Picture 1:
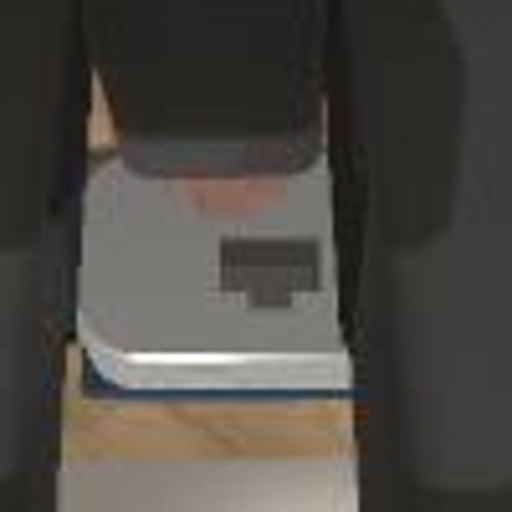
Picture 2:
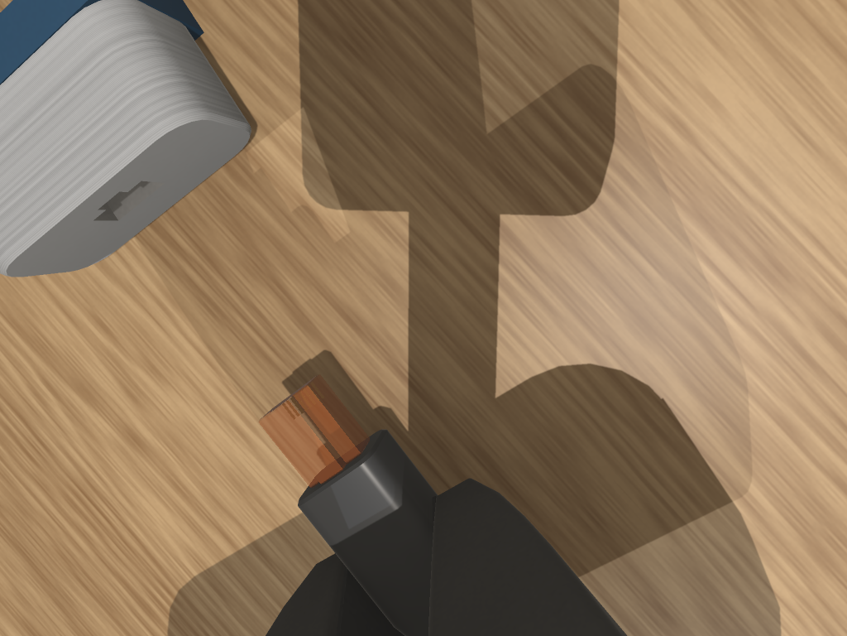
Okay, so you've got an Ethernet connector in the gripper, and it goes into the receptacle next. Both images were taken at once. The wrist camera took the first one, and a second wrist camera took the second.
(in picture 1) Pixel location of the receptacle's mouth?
[269, 264]
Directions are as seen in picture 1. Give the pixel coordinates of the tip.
[227, 166]
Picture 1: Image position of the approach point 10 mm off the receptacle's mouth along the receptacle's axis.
[272, 244]
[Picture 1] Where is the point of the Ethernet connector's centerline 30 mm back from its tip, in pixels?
[211, 33]
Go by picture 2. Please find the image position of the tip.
[288, 397]
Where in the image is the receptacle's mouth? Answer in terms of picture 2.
[129, 201]
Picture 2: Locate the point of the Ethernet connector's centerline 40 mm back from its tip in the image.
[426, 572]
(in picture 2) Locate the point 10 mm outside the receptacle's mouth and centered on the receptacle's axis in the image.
[160, 249]
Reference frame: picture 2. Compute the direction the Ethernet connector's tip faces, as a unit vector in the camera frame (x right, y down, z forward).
[-0.60, -0.79, -0.07]
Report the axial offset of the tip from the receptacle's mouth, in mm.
44.3 mm
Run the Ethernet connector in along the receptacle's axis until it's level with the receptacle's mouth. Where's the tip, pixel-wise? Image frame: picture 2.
[148, 183]
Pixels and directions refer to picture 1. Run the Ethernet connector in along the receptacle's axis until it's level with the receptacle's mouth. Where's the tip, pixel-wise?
[223, 271]
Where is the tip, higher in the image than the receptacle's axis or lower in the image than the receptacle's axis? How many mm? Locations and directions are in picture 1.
lower, 0.8 mm
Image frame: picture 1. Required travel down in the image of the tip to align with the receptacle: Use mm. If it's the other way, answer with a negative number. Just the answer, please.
-0.8
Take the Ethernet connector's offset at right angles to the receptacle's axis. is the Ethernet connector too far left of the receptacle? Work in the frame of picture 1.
yes
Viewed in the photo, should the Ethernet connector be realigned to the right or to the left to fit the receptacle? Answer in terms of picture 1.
Right
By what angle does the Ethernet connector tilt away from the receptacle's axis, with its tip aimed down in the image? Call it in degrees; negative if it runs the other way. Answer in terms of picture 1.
+4
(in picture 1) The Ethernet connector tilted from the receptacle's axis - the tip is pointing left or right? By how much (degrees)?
right, 3°
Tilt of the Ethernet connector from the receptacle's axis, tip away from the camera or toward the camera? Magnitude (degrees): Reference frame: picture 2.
toward, 2°
